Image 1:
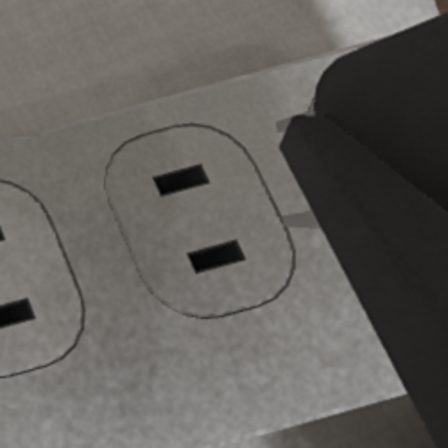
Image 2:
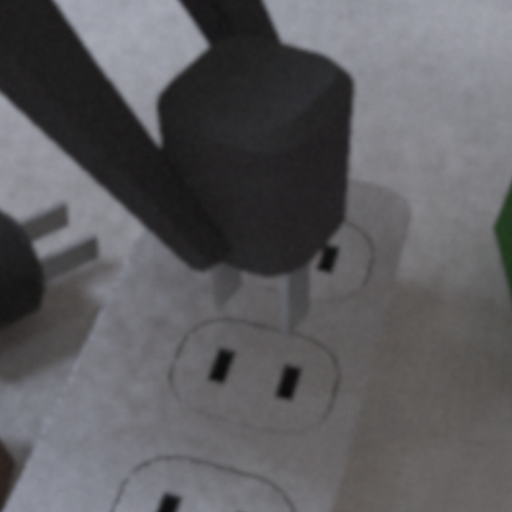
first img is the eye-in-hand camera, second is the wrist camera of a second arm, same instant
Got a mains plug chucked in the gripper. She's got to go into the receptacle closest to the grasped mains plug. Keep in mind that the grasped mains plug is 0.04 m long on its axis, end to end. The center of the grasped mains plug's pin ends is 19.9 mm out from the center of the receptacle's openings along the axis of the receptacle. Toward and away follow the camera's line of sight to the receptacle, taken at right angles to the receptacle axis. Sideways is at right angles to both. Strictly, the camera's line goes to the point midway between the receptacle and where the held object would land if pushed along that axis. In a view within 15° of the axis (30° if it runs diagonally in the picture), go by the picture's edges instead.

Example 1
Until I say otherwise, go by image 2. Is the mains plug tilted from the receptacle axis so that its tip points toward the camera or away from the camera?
toward
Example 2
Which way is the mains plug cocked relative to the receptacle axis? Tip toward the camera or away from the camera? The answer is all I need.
toward
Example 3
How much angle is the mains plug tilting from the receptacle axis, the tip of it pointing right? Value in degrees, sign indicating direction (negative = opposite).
7
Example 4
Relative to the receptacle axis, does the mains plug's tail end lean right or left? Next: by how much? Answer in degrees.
left, 7 degrees
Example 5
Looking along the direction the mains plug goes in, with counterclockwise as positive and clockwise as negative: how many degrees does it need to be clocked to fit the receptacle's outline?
18°
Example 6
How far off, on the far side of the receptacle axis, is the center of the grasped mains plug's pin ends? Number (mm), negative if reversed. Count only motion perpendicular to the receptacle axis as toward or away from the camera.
-4
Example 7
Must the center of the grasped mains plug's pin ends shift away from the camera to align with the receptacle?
yes
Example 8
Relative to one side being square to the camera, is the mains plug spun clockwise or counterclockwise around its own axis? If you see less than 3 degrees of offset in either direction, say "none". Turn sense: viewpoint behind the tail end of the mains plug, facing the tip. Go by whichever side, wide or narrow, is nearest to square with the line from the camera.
clockwise
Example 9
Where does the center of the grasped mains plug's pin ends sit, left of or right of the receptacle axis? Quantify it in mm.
0 mm
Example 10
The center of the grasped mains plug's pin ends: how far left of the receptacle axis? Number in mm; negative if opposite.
0
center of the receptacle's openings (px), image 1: (198, 217)
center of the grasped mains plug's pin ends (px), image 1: (301, 175)
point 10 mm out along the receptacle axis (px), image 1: (234, 201)
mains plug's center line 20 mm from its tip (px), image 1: (427, 145)
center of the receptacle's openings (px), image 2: (254, 373)
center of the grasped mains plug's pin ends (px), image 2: (261, 310)
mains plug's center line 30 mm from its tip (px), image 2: (256, 146)
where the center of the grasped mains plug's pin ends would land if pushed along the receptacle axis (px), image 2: (250, 388)
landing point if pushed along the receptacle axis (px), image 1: (219, 211)
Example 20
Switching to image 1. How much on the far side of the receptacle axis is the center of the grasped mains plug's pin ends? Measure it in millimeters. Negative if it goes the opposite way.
4
